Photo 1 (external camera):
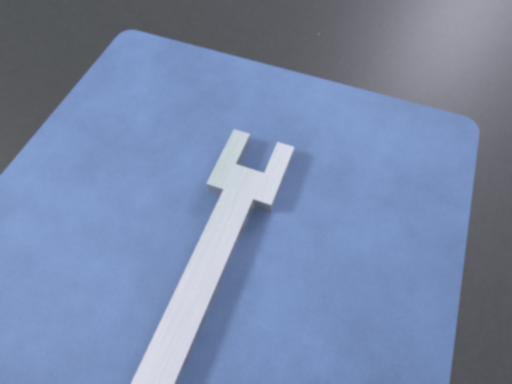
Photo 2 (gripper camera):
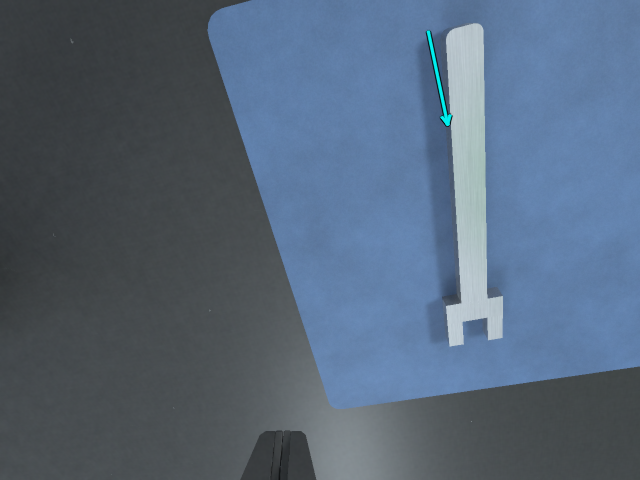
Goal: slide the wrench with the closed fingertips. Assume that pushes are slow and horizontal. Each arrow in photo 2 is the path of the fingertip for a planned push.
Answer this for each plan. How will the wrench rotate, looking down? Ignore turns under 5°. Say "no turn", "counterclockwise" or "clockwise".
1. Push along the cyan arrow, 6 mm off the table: no turn
